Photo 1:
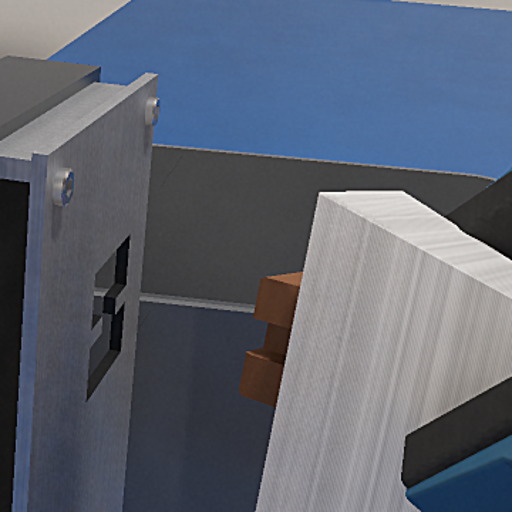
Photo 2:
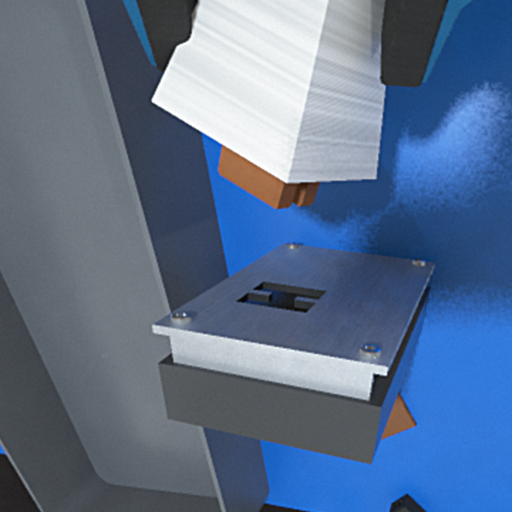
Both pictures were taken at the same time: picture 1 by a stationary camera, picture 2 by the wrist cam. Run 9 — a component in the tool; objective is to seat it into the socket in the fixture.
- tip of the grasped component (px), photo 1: [273, 329]
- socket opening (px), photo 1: [108, 315]
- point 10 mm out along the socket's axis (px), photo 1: [168, 325]
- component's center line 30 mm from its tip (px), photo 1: [456, 383]
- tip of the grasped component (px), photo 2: [266, 190]
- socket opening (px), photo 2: [283, 296]
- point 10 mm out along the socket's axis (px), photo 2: [283, 259]
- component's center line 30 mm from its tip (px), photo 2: [304, 40]
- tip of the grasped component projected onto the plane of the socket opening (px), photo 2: [267, 294]
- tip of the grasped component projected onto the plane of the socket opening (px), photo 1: [116, 302]
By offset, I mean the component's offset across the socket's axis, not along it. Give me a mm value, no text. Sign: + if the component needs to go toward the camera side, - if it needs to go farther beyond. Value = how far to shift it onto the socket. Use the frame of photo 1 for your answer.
4.3
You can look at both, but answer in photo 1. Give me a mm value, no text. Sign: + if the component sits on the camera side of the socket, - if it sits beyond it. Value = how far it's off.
-4.3
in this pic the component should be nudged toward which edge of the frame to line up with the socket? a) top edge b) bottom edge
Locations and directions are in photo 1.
b
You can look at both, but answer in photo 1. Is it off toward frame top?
Yes
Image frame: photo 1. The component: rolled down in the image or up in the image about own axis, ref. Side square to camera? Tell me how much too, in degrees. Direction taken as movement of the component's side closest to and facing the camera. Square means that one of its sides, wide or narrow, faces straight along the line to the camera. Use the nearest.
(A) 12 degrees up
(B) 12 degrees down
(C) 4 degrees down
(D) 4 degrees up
B
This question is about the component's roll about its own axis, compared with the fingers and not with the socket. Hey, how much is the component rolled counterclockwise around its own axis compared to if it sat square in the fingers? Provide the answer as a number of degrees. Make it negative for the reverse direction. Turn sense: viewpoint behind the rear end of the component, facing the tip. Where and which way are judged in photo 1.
-31
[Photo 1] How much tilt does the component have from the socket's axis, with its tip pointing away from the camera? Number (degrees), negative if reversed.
17
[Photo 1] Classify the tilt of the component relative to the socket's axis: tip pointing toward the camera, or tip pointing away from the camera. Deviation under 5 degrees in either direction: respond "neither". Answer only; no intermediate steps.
away
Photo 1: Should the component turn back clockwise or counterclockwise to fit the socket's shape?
counterclockwise
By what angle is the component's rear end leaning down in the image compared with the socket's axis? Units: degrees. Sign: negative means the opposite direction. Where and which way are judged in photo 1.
7
